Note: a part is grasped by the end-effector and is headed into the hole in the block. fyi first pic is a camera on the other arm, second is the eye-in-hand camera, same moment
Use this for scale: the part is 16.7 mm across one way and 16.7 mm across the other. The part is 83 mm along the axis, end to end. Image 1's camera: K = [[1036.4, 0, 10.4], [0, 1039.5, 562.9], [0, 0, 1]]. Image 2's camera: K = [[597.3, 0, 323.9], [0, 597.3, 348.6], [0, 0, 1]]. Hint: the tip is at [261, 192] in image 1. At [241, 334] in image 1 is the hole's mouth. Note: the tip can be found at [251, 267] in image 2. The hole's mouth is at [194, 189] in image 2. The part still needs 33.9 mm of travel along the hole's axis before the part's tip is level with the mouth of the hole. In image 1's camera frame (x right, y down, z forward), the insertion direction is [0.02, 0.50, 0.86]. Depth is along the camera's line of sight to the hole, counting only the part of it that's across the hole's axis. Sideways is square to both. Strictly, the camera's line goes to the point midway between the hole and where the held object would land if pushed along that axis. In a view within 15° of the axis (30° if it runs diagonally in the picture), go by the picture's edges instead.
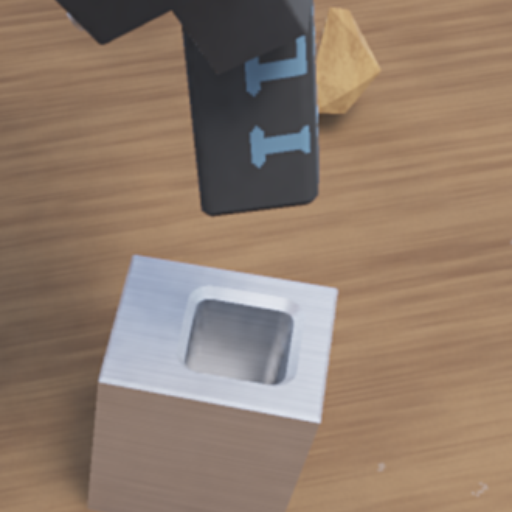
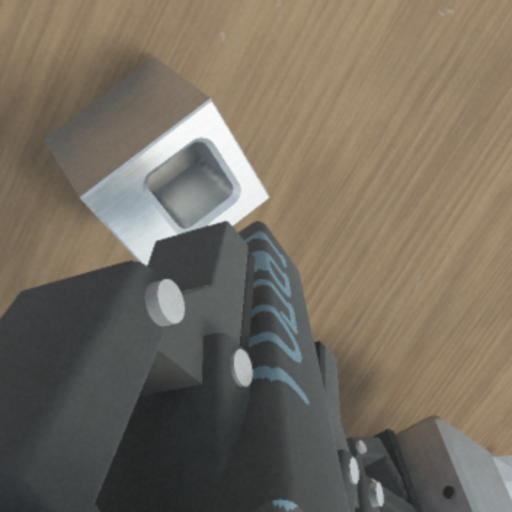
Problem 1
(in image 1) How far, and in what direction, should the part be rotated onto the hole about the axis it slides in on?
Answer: 3 degrees clockwise

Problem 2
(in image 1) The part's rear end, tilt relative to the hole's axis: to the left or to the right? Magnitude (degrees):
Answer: left, 17°

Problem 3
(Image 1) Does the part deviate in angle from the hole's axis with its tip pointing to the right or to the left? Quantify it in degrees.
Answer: right, 17°

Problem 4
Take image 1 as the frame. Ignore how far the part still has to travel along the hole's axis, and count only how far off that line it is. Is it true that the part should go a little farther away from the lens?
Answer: Yes

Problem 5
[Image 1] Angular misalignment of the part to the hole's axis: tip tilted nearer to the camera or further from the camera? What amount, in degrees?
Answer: nearer, 19°
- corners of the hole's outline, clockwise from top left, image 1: [199, 289], [297, 306], [286, 382], [182, 363]
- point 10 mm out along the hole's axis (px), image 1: [251, 294]
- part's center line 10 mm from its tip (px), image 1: [256, 124]
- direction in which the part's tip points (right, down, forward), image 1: [0.21, 0.78, 0.58]
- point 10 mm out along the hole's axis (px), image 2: [209, 205]
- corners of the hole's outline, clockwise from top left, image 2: [144, 184], [204, 138], [239, 193], [185, 235]
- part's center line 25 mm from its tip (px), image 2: [253, 319]
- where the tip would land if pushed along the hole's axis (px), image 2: [194, 205]
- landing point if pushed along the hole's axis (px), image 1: [224, 347]
